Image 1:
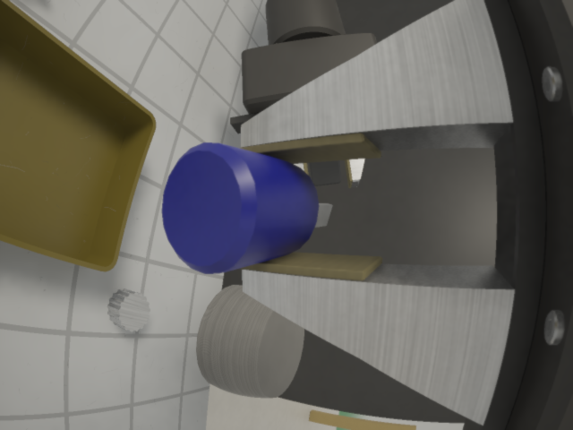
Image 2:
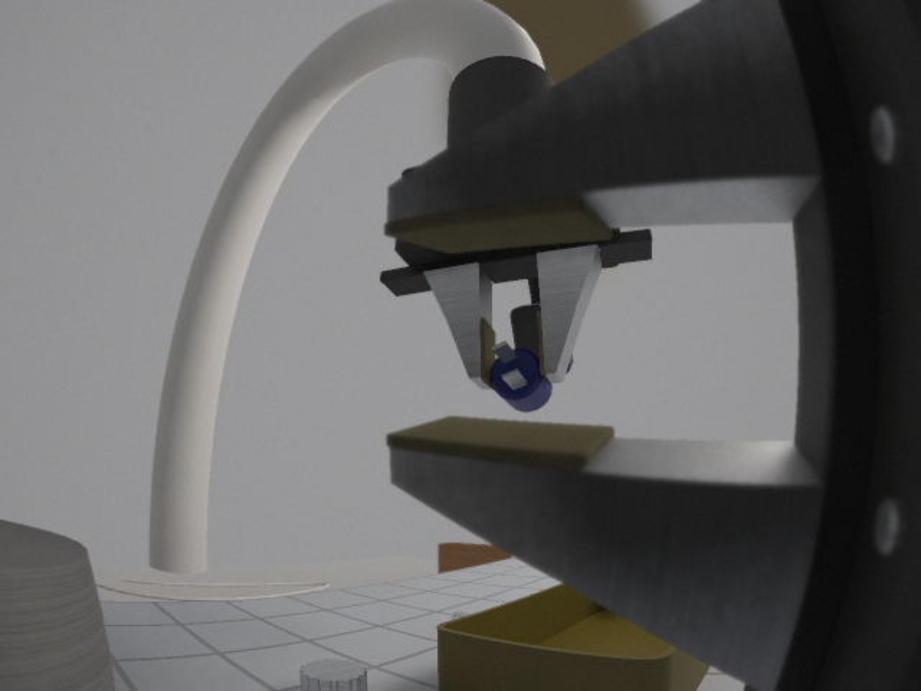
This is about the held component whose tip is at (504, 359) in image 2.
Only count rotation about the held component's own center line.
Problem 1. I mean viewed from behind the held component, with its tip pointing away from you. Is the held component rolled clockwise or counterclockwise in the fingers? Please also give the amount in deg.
18 degrees clockwise

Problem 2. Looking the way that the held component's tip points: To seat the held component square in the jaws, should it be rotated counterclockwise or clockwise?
Counterclockwise

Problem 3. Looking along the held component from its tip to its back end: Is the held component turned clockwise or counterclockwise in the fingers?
Counterclockwise

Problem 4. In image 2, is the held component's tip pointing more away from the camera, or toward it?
Toward

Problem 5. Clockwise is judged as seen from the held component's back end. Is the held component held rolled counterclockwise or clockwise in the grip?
Clockwise
